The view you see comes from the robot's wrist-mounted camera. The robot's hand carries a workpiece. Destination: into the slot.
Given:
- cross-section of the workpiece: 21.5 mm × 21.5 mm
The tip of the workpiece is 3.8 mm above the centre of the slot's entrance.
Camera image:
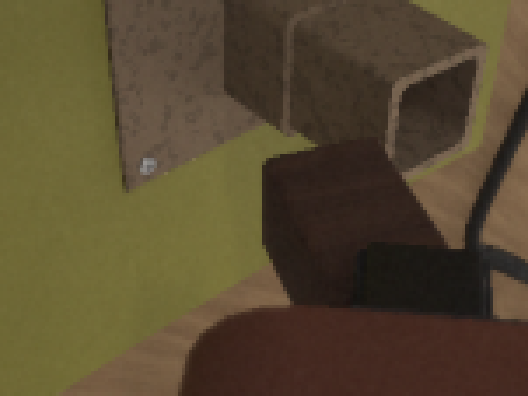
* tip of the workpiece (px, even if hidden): [317, 190]
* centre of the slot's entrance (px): [434, 117]
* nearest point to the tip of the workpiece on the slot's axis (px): [447, 125]
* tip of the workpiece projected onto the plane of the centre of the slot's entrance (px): [303, 180]
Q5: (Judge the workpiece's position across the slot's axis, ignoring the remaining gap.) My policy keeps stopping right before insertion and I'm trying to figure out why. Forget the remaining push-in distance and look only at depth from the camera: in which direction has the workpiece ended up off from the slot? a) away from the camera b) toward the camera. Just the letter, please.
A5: b
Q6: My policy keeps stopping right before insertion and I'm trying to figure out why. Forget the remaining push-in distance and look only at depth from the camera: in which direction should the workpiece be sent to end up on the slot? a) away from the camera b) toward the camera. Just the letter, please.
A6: a
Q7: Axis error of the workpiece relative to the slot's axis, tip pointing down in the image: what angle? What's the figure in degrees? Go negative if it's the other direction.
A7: -15
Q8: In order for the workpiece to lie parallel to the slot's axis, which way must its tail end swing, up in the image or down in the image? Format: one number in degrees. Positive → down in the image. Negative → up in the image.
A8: -15
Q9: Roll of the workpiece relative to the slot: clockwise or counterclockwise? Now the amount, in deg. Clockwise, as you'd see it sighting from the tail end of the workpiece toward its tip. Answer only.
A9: counterclockwise, 1°
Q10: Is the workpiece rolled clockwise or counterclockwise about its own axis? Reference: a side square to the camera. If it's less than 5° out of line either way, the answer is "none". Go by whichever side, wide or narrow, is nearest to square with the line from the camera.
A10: clockwise
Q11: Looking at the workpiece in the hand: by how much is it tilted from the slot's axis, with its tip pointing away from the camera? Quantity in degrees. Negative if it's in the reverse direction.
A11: 14
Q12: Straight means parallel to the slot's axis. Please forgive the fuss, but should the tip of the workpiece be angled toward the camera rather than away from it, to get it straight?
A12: Yes
